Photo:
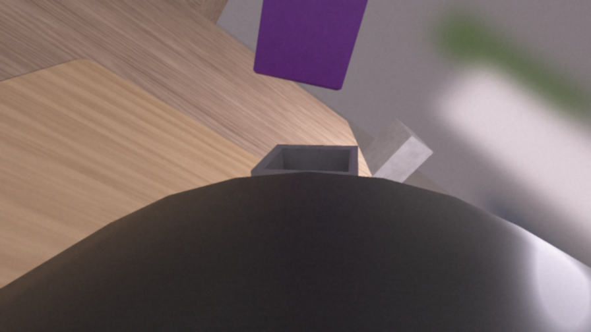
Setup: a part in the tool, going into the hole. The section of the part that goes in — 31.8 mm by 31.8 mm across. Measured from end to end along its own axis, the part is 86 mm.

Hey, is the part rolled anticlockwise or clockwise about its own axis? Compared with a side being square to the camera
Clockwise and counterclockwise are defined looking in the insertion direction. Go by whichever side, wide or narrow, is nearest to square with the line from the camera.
anticlockwise

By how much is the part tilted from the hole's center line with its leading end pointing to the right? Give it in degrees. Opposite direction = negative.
-14.5

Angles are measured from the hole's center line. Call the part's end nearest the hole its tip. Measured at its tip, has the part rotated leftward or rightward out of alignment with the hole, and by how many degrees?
Leftward, 14.5°

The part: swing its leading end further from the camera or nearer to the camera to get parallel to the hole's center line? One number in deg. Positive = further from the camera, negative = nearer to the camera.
-10.8

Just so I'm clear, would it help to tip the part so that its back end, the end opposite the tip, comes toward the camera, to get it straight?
No

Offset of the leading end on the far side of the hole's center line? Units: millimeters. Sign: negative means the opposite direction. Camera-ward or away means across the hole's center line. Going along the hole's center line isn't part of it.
+4.7

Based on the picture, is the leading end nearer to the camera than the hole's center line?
no

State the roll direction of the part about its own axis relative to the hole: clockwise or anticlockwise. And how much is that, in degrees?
14.4 deg anticlockwise

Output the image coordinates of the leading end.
(295, 72)

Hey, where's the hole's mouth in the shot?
(310, 156)

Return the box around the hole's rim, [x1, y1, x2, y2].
[262, 146, 350, 170]

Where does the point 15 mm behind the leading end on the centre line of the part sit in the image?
(304, 32)

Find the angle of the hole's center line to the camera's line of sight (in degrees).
73.0

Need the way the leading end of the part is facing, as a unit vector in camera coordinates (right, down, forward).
[-0.22, 0.85, 0.48]

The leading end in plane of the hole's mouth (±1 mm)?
no

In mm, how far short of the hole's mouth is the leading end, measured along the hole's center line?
33.8 mm

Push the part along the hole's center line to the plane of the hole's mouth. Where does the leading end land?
(298, 153)
